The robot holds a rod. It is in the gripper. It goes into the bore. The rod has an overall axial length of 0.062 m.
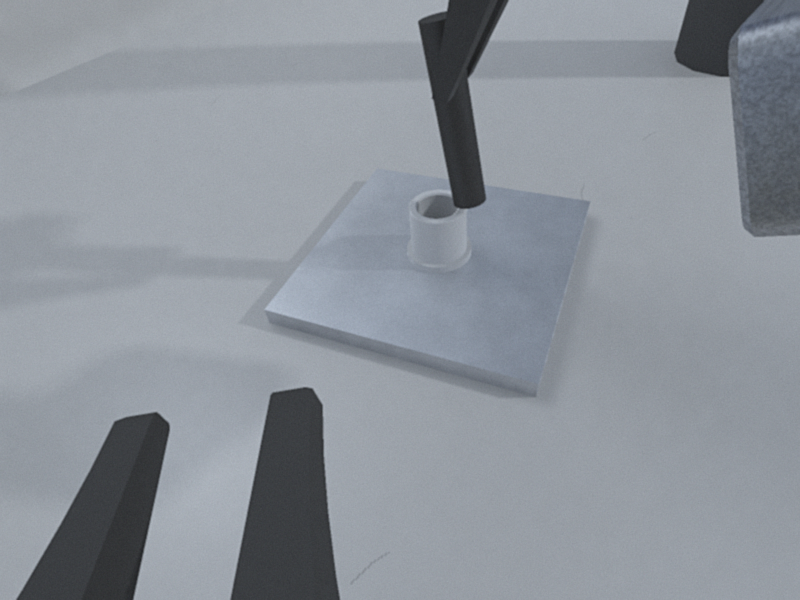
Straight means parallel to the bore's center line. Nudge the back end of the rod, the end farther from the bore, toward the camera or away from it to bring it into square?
Toward the camera
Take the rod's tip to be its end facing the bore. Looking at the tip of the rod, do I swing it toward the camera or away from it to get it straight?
Away
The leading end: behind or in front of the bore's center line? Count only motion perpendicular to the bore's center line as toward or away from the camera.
In front
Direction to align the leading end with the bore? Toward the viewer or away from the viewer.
Away
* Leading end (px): (469, 200)
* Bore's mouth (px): (437, 205)
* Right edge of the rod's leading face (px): (486, 197)
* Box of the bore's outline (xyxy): [416, 193, 458, 217]
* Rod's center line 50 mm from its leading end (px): (444, 57)
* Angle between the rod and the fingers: 31°
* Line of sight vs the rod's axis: 62°
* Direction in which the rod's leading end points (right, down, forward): [0.23, 0.77, 0.59]
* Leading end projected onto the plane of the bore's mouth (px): (469, 210)
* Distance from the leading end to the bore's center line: 12.7 mm
